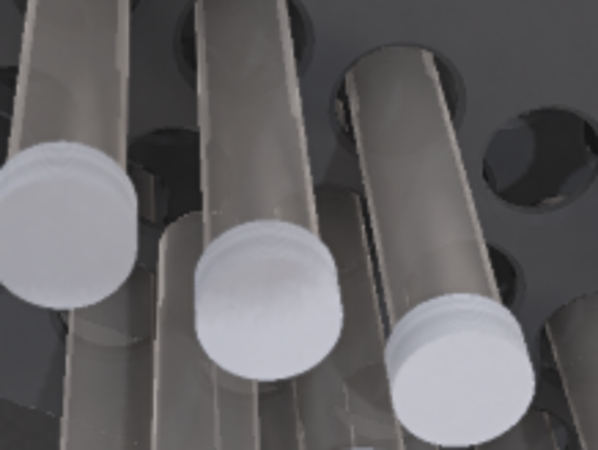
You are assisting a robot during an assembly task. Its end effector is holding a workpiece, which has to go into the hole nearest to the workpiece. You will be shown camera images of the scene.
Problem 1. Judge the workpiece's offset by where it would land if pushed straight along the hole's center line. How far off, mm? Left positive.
-3.1 mm
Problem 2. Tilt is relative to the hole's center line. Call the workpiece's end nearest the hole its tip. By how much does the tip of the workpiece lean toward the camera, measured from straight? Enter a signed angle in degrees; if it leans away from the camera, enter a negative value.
2°
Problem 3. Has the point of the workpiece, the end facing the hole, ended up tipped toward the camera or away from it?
Toward the camera
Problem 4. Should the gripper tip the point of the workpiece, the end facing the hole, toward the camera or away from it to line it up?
Away from it
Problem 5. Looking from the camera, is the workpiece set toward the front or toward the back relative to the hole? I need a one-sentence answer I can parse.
It is set toward the back.
